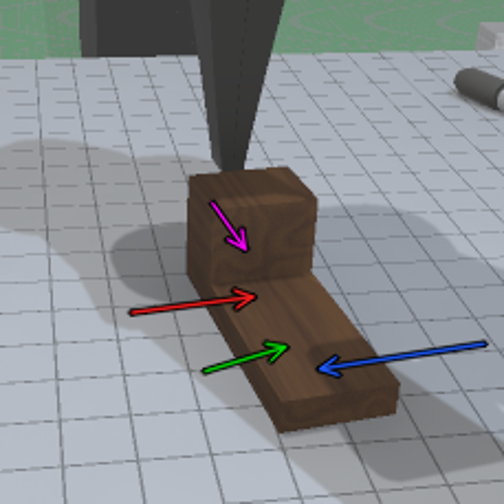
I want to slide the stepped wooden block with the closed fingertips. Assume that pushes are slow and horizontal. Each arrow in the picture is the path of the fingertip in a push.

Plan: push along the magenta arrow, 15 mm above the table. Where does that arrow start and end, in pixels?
From (212, 202) to (245, 248)

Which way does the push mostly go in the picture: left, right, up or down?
down

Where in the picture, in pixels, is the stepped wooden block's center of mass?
(267, 279)

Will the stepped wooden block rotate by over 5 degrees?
No.
